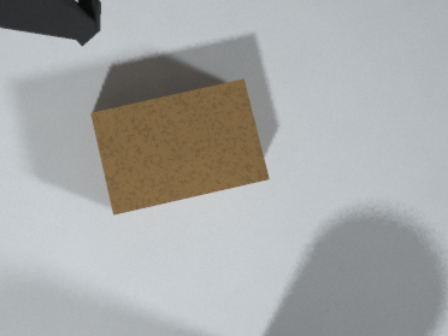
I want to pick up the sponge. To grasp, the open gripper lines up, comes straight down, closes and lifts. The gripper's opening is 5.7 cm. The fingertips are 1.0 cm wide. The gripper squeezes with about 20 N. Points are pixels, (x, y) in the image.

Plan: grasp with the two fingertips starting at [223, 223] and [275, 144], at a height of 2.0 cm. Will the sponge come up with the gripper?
No
